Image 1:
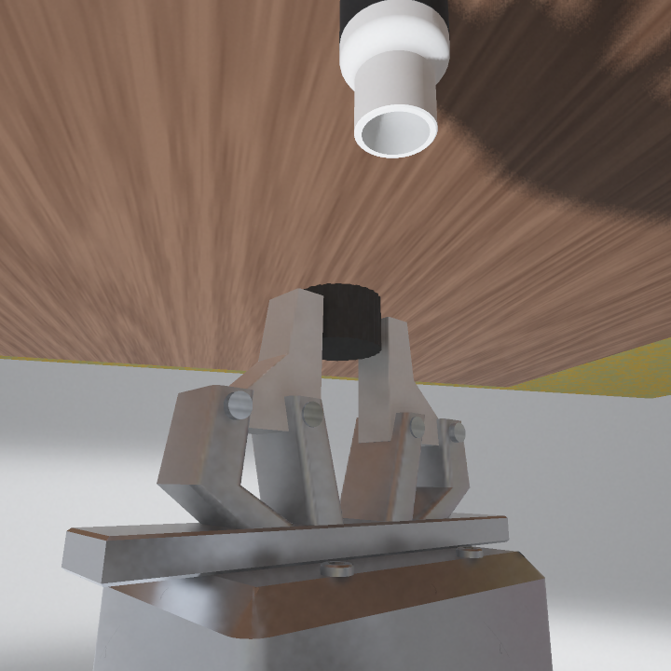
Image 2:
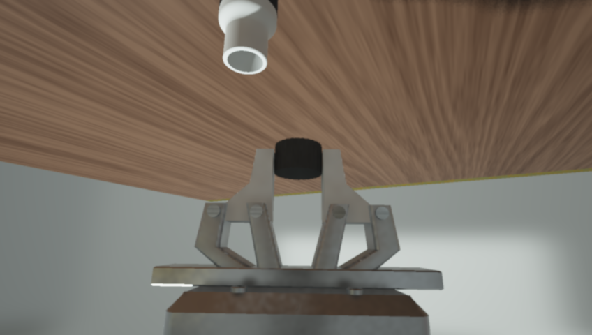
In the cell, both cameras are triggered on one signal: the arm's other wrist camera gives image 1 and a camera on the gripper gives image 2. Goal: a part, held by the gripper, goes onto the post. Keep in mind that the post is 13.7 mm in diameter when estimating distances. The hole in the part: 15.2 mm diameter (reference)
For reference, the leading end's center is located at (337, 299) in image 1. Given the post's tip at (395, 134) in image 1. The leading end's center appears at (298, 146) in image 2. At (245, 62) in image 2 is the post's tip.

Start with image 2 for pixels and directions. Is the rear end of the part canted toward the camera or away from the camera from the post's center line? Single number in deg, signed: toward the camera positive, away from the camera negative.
1
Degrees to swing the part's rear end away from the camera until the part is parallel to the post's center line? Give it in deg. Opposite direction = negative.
1
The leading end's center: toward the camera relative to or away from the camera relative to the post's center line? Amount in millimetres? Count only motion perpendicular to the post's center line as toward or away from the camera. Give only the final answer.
away, 31.1 mm
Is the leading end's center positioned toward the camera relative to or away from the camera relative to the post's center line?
away
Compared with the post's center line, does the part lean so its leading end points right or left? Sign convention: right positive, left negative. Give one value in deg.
1
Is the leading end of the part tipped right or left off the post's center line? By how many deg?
right, 1 degree
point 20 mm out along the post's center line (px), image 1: (397, 245)
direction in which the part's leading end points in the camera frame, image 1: [0.01, -0.96, 0.30]
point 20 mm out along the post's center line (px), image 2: (241, 120)
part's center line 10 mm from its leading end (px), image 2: (297, 170)
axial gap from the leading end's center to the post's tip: 16.4 mm
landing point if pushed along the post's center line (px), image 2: (298, 110)
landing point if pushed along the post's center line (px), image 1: (338, 232)
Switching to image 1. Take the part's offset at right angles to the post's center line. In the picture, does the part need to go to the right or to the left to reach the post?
It needs to go to the right.
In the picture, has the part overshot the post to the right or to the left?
It has overshot to the left.
